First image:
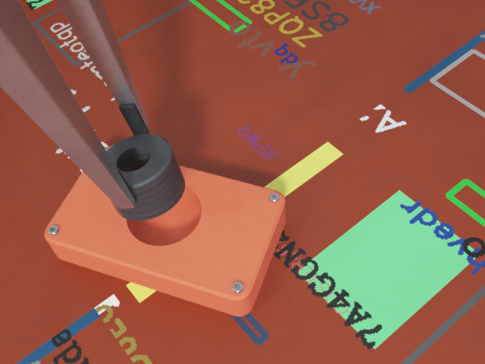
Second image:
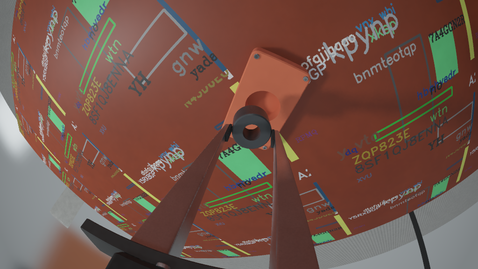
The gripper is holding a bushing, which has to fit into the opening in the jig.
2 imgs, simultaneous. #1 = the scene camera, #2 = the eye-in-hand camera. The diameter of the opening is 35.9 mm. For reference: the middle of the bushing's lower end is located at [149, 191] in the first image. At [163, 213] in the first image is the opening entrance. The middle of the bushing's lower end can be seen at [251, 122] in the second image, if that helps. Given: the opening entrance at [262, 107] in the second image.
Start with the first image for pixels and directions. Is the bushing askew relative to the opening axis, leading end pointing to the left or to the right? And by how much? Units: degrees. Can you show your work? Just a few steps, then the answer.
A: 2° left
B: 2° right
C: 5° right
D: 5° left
Leading end at [149, 191]
10 mm back along its center line: [141, 175]
If it were straight, that would be at [144, 177]
The difference has a component of 2.3 px to the left
At about 2.46 px/mm, that's 2.3 / 2.46 = 0.9 mm
Its back end leans asin(0.9 / 10) = 5° that way, so its leading end points to the right
So: C
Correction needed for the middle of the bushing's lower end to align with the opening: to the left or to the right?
right
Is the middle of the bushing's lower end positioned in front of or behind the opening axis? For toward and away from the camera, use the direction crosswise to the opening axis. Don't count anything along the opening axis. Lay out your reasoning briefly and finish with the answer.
The first image: leading end at [149, 191], opening at [163, 213]
The second image: leading end at [251, 122], opening at [262, 107]
Let g be the gap along the axis, d the offset away from the first image's camera, and s the offset to the right in the first image
s ≈ -3.2 mm
In the first image it looks 10.4 mm out along the axis: 0.58 g + 0.82 d + 0.01 s = 10.4
In the second image it looks 14.2 mm out along the axis: 0.48 g - 0.33 d + 0.81 s = 14.2
Solving: g = 29.4 mm, d = -8.1 mm
So: in front
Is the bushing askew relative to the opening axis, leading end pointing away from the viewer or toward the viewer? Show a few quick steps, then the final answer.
Leading end at [149, 191]
10 mm back along its center line: [141, 175]
If it were straight, that would be at [144, 177]
The difference has a component of 3.3 px away from the viewer
At about 1.89 px/mm, that's 3.3 / 1.89 = 1.7 mm
Its back end leans asin(1.7 / 10) = 10° that way, so its leading end points toward the viewer
So: toward
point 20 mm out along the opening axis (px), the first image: [156, 188]
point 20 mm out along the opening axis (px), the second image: [261, 117]
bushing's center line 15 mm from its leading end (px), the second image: [251, 130]
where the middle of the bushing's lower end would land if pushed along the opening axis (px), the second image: [254, 106]
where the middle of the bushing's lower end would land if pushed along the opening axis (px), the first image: [161, 228]
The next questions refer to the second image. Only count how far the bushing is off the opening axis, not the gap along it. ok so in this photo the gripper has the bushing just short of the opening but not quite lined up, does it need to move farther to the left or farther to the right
farther to the right
